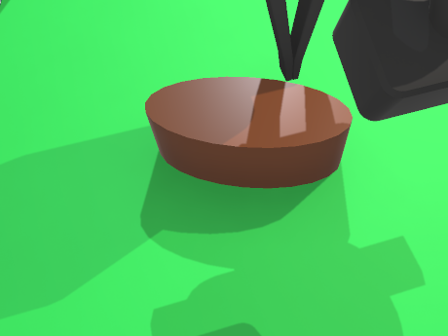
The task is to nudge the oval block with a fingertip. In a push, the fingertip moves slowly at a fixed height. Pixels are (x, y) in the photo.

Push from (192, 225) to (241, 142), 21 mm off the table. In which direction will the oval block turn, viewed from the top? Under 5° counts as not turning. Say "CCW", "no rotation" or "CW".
no rotation
